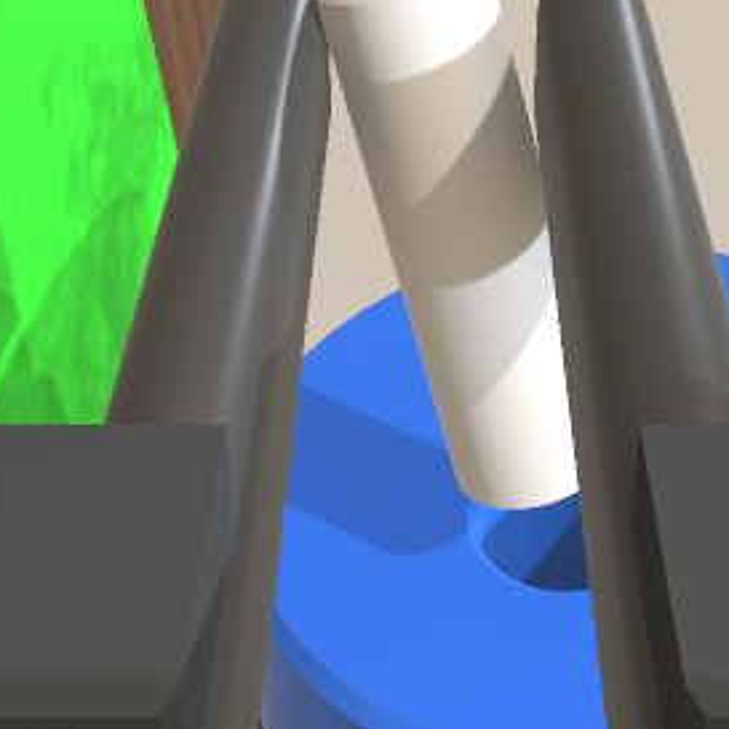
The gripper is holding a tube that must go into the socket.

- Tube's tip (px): x=533, y=457
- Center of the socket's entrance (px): x=564, y=516
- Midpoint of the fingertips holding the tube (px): x=432, y=52
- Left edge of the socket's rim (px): x=475, y=519
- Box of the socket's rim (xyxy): [476, 456, 653, 584]
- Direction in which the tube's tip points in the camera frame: [0.25, 0.92, 0.29]
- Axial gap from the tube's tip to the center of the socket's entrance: 0.016 m
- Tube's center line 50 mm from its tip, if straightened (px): x=511, y=83
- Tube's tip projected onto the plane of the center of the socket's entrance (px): x=539, y=558
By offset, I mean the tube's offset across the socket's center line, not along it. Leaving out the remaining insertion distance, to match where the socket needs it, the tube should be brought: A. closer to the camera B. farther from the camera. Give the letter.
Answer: B
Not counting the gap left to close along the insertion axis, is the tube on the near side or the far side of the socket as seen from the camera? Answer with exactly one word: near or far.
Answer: near
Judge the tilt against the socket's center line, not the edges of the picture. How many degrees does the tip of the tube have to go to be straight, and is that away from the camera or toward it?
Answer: 7°, away from the camera
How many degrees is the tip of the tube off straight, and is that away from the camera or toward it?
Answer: 7°, toward the camera
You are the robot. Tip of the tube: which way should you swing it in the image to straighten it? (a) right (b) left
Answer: b
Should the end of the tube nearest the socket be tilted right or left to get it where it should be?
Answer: left
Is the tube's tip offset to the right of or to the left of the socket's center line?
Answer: Left
